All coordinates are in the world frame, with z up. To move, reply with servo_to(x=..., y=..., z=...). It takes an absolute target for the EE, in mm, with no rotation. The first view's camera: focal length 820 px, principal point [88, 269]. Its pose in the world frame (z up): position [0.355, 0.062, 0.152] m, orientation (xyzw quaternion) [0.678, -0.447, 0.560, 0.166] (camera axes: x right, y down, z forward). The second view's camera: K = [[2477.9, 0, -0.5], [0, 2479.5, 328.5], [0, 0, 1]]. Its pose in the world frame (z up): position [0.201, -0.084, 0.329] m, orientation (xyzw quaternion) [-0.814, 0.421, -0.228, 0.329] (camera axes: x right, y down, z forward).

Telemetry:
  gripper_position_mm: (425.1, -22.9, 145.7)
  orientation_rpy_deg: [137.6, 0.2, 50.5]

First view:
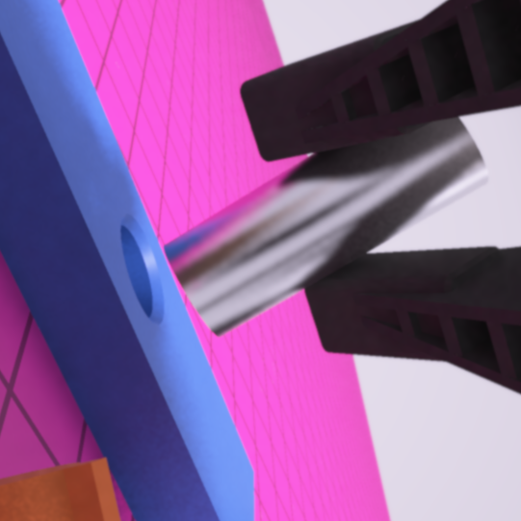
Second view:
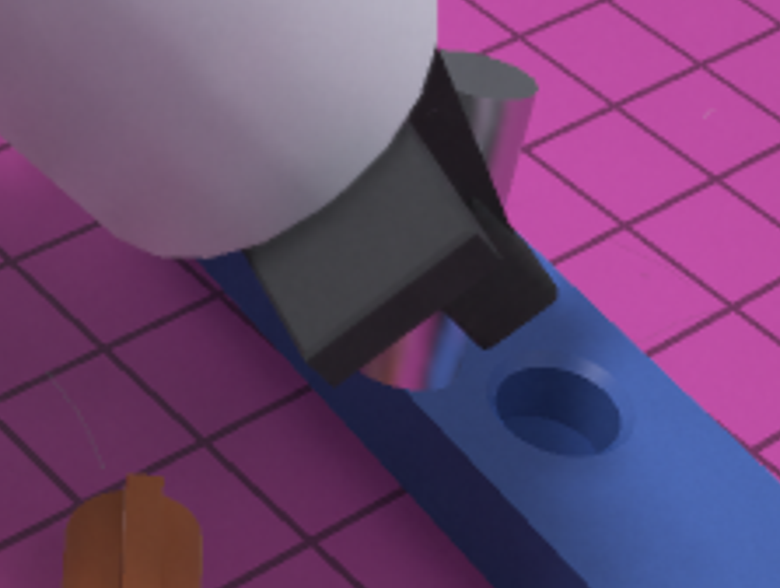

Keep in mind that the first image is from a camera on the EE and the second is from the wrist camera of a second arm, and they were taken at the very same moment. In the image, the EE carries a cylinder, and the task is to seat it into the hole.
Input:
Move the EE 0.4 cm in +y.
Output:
servo_to(x=425.1, y=-18.9, z=145.7)

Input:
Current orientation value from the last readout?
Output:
[137.6, 0.2, 50.5]

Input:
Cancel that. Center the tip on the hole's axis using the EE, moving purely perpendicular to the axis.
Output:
servo_to(x=444.1, y=-39.0, z=145.7)
